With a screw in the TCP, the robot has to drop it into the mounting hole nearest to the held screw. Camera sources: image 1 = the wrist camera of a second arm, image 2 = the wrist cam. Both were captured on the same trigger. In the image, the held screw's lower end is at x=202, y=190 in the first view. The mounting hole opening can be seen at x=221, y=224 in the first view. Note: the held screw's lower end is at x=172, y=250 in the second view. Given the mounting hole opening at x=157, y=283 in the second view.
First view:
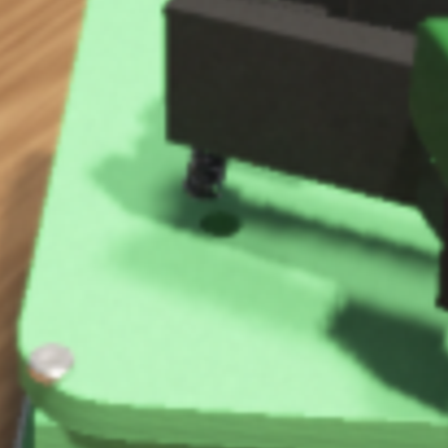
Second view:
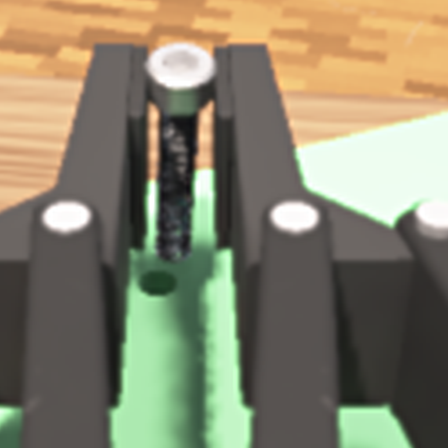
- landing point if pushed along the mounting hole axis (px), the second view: x=172, y=266
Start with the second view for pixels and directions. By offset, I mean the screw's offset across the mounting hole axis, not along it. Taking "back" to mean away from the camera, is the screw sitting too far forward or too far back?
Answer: too far back
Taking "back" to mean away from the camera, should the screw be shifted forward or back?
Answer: forward
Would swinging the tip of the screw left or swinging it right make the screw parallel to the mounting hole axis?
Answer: right
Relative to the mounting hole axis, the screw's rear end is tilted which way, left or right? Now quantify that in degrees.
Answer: right, 2 degrees
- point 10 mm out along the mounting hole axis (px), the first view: x=224, y=166
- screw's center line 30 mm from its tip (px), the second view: x=179, y=100
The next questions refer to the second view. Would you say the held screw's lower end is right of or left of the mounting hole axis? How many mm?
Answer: right, 2 mm
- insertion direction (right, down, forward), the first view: [0.05, 0.86, 0.51]
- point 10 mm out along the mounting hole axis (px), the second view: x=156, y=232
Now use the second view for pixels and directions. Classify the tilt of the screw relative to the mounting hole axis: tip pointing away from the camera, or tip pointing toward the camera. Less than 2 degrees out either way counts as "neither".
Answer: away
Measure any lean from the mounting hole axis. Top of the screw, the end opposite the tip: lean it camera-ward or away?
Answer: Away
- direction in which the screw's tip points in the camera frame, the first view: [-0.09, 0.84, 0.54]
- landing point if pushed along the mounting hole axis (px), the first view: x=201, y=208
